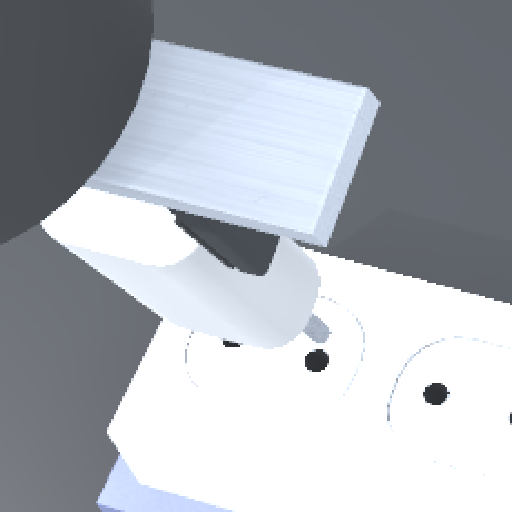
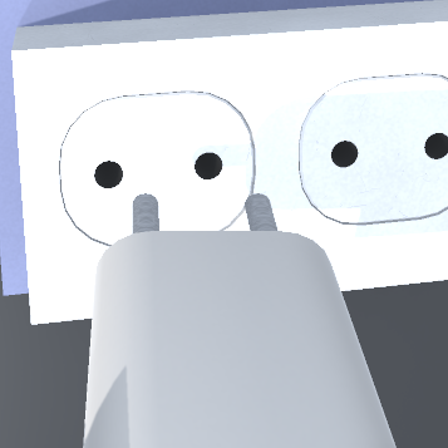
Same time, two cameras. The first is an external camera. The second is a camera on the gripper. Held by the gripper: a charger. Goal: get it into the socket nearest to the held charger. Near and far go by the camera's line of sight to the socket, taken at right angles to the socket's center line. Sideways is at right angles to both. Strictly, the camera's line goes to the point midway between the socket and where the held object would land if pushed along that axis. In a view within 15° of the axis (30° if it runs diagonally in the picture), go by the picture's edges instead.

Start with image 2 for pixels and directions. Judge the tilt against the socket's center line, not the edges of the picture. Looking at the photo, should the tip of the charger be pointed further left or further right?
It should be pointed further left.
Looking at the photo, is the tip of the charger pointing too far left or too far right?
It's pointing too far right.
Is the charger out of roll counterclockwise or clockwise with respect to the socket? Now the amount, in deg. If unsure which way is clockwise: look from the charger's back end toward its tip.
clockwise, 2°
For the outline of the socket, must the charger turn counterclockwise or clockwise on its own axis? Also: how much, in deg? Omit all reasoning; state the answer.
counterclockwise, 2°
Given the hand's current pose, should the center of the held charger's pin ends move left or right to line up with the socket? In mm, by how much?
left, 4.5 mm
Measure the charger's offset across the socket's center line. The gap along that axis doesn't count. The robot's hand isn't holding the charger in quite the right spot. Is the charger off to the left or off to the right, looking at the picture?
It's off to the right.
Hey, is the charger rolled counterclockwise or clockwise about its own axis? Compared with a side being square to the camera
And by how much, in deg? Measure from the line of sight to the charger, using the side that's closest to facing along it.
clockwise, 8°
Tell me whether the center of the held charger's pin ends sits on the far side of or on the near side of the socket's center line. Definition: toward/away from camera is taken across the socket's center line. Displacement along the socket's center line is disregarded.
far side
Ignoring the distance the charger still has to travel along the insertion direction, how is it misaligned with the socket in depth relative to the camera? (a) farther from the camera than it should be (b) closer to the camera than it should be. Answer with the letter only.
a
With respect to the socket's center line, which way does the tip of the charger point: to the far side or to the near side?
near side
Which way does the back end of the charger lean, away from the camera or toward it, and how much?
Away from the camera, 10 degrees.
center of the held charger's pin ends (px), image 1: (281, 323)
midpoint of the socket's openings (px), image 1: (275, 349)
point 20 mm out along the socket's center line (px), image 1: (252, 299)
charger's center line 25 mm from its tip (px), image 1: (227, 279)
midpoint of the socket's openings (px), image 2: (159, 170)
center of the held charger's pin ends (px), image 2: (201, 202)
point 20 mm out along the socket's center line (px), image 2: (177, 215)
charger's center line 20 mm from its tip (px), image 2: (212, 288)
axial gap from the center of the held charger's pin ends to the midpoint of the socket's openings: 14.1 mm
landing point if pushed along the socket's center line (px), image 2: (185, 171)
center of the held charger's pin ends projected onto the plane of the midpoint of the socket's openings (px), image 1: (296, 358)
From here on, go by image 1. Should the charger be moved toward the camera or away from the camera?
away from the camera
